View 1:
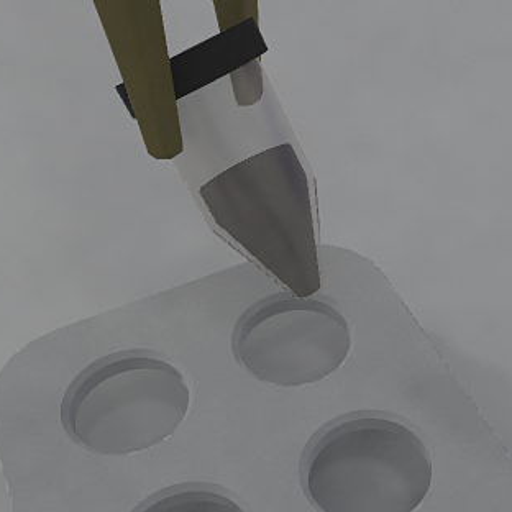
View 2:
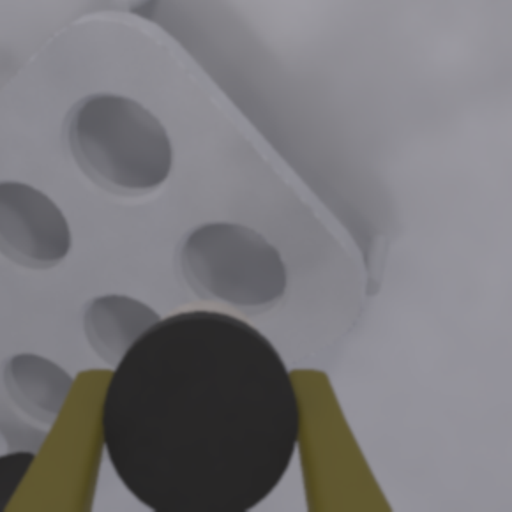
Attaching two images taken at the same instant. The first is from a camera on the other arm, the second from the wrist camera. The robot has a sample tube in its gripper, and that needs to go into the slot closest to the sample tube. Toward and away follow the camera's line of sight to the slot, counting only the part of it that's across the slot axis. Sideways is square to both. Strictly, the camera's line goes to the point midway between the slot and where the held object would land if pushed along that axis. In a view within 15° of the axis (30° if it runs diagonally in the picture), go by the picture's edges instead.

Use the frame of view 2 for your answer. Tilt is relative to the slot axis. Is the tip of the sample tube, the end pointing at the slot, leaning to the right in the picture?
No
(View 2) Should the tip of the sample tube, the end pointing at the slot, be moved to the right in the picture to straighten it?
Yes
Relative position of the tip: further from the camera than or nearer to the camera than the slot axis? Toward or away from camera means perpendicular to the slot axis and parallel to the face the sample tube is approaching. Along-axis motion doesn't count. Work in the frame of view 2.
Further
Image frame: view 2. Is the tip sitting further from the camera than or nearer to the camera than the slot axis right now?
Further
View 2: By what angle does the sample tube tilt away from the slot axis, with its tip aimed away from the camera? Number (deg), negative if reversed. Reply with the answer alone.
34
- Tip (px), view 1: [311, 294]
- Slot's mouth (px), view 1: [294, 336]
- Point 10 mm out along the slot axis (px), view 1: [289, 307]
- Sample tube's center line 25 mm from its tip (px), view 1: [256, 190]
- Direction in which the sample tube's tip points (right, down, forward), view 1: [0.41, 0.80, 0.43]
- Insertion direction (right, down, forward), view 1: [0.01, 0.59, 0.81]
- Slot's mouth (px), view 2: [230, 274]
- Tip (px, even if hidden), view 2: [207, 340]
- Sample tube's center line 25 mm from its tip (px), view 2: [205, 369]
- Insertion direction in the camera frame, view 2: [0.32, -0.38, 0.87]
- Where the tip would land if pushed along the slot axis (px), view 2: [229, 294]
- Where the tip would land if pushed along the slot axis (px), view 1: [317, 342]
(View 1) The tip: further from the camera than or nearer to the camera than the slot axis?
Nearer
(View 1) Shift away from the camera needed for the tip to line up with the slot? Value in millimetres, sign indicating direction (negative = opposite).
2.9
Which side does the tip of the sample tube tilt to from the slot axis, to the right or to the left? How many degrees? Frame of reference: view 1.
Right, 19°
